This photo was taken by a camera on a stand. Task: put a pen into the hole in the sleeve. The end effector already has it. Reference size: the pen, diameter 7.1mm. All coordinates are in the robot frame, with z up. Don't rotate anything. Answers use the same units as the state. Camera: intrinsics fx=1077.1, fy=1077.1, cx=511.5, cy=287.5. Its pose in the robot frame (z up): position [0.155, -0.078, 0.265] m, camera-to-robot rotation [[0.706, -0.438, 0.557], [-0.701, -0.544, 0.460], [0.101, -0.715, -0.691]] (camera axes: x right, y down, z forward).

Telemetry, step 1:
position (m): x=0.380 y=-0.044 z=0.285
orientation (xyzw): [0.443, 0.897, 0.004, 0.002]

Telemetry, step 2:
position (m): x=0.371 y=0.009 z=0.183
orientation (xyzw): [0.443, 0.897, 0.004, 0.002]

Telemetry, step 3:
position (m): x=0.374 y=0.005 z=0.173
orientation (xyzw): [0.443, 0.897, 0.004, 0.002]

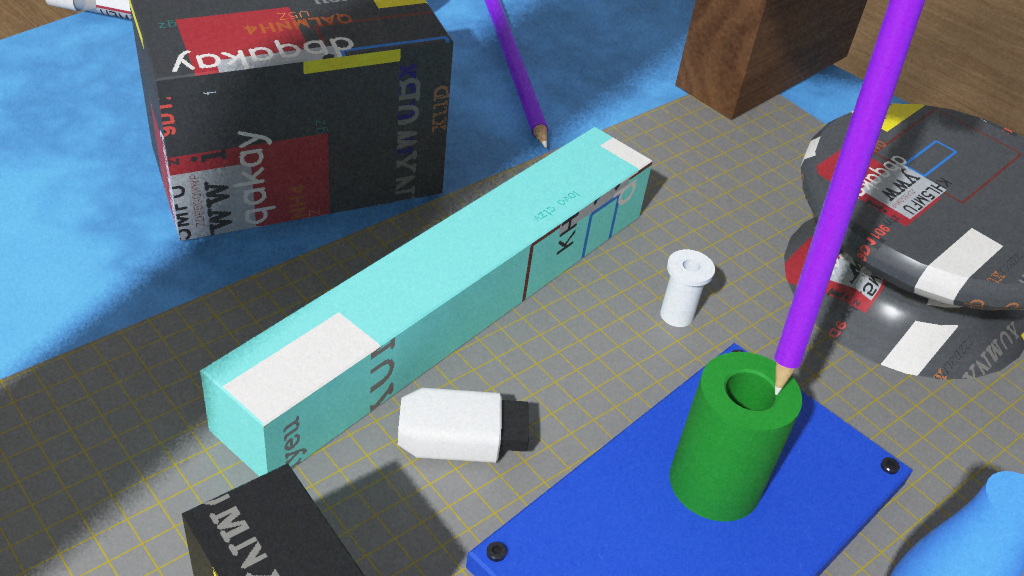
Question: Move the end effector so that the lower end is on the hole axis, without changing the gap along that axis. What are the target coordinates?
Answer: x=0.370 y=0.010 z=0.173
